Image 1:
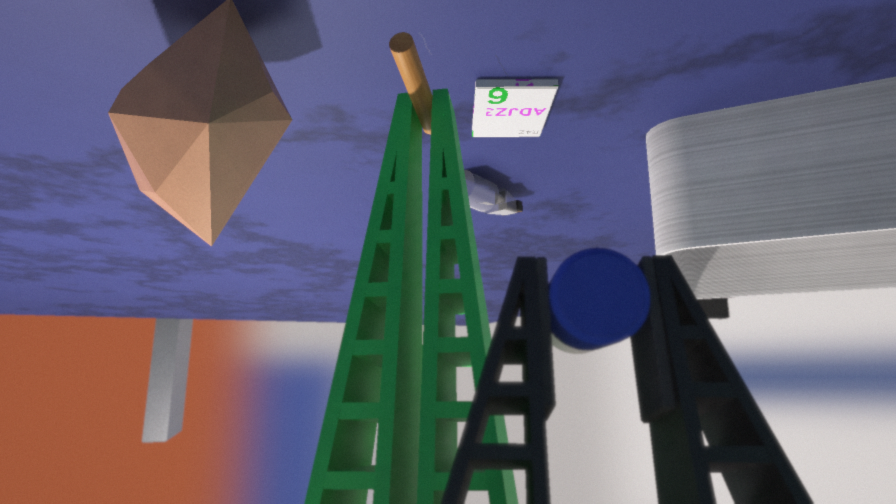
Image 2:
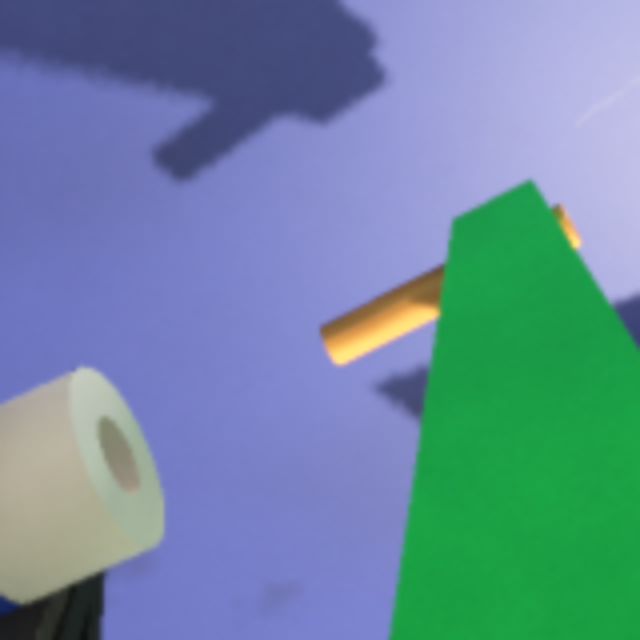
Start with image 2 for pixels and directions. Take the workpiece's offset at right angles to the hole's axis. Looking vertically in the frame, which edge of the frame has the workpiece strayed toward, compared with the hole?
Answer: The top edge
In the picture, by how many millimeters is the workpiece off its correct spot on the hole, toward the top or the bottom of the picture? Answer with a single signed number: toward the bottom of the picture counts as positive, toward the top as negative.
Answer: -1.2 mm
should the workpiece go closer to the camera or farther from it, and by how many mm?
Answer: closer to the camera, 73.0 mm
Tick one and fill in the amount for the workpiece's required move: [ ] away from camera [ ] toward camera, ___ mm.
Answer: Toward camera, 73.0 mm
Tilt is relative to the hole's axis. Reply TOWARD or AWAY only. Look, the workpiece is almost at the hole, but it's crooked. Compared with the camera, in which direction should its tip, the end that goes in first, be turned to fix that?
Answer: TOWARD
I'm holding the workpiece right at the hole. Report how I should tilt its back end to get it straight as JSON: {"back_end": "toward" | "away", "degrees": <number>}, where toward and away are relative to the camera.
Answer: {"back_end": "away", "degrees": 8}
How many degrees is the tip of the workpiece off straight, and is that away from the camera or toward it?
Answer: 8°, away from the camera
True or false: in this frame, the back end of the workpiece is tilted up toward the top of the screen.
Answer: True
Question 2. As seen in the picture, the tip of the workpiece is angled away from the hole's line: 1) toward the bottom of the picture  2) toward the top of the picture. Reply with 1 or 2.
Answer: 1
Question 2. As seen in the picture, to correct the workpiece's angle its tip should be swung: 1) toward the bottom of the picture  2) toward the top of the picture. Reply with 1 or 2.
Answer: 2
